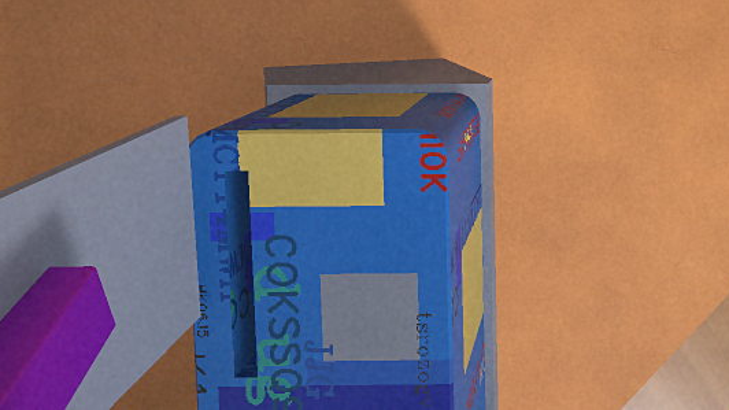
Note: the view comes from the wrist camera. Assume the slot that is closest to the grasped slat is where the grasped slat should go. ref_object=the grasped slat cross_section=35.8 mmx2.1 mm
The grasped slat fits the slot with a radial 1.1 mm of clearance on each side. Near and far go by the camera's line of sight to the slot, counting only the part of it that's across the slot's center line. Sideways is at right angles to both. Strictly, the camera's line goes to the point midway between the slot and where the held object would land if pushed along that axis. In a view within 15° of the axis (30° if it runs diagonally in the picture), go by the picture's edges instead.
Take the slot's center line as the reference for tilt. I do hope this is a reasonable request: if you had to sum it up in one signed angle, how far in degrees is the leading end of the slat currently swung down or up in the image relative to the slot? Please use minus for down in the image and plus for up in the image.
+2°
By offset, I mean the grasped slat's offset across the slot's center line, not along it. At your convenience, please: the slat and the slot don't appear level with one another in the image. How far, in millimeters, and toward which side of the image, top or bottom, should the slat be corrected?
Toward the bottom, 13.7 mm
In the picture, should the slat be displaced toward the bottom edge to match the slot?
Yes
